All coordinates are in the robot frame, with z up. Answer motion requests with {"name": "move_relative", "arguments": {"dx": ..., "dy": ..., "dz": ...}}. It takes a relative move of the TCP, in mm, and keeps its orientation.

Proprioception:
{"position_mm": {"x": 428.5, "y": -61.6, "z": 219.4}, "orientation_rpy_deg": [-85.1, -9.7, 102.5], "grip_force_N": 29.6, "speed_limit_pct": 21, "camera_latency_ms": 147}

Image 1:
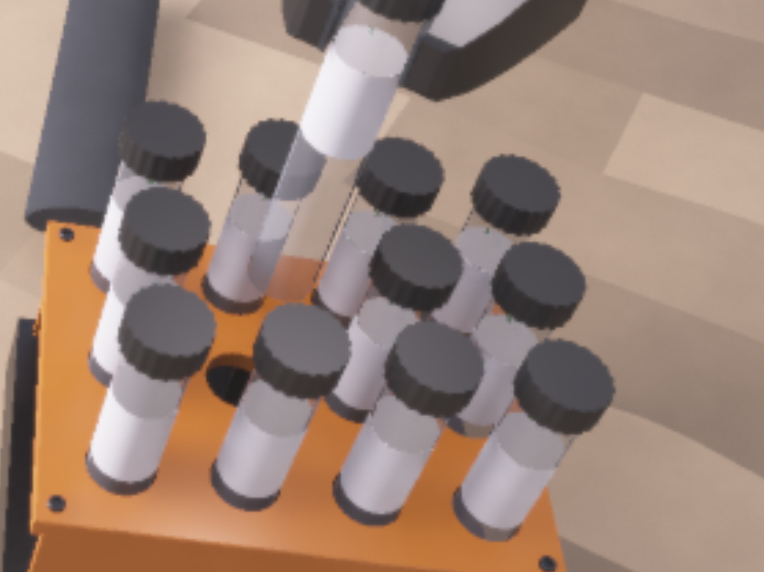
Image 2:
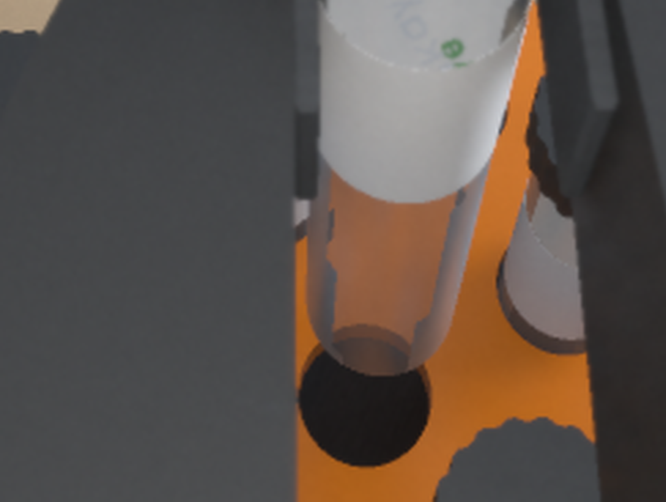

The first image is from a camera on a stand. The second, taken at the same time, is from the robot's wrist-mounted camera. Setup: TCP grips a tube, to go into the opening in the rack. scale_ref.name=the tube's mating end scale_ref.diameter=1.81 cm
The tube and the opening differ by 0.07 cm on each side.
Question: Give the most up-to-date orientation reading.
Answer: [-85.1, -9.7, 102.5]
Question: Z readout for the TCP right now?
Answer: 219.4
